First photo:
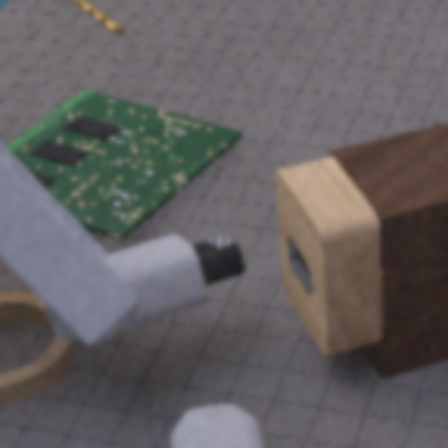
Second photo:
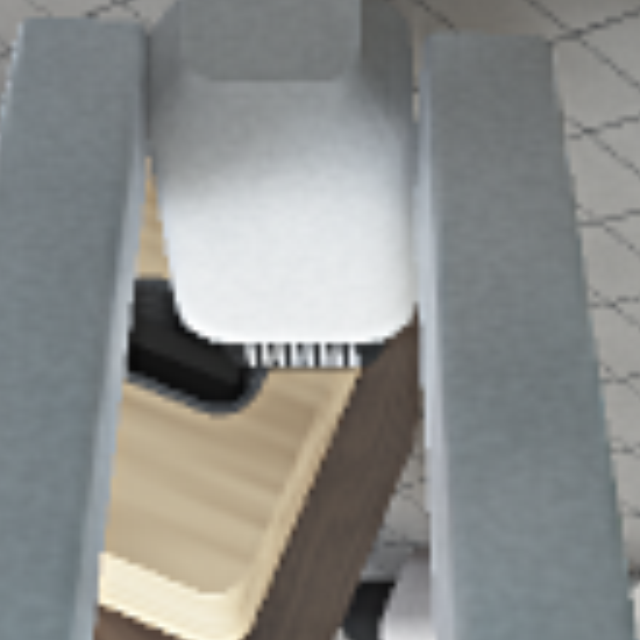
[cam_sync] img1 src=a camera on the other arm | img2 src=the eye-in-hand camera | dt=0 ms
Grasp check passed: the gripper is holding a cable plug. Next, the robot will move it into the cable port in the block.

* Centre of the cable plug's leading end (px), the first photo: [234, 253]
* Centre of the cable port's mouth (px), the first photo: [299, 264]
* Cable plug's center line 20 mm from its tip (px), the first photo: [142, 284]
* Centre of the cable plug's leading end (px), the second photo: [305, 325]
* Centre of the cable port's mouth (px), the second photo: [182, 344]
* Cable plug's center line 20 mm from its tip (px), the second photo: [289, 184]
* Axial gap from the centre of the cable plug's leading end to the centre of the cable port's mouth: 10.4 mm
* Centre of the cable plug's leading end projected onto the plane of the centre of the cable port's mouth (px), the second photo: [305, 384]
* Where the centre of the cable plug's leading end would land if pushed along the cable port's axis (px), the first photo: [282, 240]
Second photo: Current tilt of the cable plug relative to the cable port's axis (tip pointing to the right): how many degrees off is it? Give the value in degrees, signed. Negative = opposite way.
+3
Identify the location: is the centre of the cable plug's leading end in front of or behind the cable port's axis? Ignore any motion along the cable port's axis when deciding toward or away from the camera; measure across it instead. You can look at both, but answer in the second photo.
In front
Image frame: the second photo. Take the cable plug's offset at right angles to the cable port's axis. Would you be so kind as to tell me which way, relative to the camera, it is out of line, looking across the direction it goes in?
Toward the camera
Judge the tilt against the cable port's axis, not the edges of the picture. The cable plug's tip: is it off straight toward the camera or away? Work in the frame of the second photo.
Toward, by 3°.
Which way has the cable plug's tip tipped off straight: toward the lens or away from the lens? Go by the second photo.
Toward the lens, by 3°.
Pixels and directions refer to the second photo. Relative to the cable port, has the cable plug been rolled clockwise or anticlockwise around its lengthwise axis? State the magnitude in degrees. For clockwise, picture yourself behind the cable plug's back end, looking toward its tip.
21° anticlockwise
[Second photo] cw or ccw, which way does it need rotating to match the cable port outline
cw
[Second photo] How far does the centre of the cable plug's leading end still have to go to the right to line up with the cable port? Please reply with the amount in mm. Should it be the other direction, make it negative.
-9.2
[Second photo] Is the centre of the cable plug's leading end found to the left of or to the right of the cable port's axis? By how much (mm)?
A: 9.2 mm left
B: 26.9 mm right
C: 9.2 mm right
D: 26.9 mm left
C
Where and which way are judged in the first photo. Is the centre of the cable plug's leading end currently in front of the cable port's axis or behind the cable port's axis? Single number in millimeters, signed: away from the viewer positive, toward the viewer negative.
+8.2
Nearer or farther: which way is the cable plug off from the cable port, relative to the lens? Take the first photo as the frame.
Farther
